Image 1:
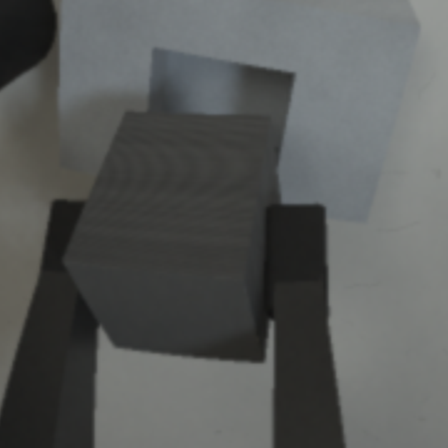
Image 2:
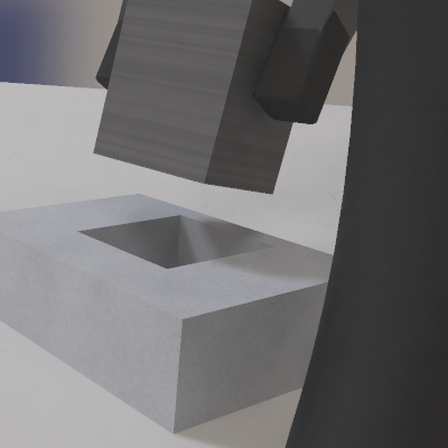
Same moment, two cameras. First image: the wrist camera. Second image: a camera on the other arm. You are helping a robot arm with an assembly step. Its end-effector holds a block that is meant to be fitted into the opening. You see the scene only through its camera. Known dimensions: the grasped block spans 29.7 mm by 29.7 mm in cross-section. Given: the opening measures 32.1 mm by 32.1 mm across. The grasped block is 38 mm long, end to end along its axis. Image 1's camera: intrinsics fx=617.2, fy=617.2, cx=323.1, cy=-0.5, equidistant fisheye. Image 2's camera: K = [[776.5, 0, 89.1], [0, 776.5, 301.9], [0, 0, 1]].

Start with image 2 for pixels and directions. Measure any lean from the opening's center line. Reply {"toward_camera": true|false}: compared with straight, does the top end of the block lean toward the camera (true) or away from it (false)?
{"toward_camera": false}
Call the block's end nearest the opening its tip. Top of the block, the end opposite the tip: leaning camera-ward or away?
Away
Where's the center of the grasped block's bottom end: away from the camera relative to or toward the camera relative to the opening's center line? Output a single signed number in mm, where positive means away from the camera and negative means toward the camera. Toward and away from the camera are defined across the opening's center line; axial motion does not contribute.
2.0
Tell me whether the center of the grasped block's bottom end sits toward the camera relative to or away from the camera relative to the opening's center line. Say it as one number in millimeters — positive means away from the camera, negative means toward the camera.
2.0
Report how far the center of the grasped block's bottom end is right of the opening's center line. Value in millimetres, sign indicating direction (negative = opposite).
1.1
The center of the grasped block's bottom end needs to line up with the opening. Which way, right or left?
left
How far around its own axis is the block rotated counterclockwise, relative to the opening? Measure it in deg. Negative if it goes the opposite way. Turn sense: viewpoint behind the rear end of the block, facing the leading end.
13
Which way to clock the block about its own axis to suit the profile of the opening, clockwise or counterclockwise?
clockwise
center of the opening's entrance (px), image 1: [215, 122]
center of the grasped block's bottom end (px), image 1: [207, 165]
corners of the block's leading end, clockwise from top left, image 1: [125, 110], [271, 114], [283, 213], [156, 206]
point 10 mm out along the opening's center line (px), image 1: [208, 145]
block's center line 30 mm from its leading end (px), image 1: [177, 284]
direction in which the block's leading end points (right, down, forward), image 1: [0.05, -0.51, 0.86]
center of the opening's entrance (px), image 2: [174, 238]
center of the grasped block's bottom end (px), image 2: [184, 174]
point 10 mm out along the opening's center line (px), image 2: [177, 195]
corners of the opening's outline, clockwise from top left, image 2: [76, 231], [180, 215], [276, 246], [167, 269]
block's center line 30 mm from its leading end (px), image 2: [219, 36]
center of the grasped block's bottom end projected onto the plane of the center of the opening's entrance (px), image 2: [179, 236]
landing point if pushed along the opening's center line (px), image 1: [217, 131]
